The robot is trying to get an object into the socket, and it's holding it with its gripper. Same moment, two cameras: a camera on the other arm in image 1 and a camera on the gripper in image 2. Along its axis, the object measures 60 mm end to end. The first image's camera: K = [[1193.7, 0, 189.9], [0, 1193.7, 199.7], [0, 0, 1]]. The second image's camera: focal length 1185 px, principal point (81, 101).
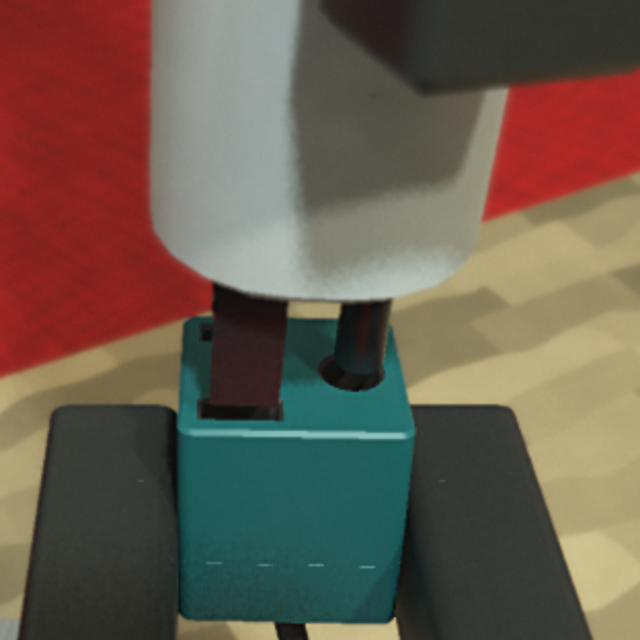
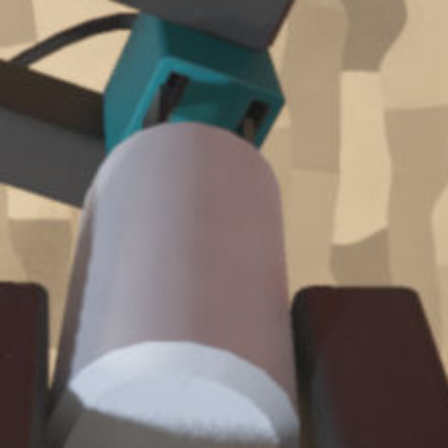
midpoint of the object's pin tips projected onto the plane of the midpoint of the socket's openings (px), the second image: (181, 135)
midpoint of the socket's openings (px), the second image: (195, 138)
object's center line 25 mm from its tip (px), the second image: (177, 251)
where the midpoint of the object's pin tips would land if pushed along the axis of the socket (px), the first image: (295, 383)
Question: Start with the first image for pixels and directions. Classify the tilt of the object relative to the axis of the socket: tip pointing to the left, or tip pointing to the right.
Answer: left
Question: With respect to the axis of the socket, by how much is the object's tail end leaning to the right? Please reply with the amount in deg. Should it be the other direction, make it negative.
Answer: 2
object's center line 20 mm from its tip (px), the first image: (315, 184)
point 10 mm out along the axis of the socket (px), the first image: (296, 283)
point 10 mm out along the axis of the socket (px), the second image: (202, 177)
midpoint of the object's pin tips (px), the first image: (296, 358)
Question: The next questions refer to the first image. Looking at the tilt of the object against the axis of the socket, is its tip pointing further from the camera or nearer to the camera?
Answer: further
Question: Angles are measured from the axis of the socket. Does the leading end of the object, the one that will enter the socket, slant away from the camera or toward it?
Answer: away
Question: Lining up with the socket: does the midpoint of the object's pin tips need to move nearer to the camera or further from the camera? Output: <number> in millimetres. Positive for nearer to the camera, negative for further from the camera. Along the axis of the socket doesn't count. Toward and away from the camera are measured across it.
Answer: -2.1
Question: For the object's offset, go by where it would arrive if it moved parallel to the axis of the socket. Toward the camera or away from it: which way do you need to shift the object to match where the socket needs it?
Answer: Away
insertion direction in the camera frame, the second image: [-0.01, -0.50, 0.86]
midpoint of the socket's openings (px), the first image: (291, 370)
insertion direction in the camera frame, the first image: [0.00, 0.88, 0.47]
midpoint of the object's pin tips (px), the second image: (183, 146)
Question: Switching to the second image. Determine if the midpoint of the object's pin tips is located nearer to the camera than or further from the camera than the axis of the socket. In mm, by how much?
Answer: nearer, 0.9 mm
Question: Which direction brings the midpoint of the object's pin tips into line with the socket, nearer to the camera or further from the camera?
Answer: further
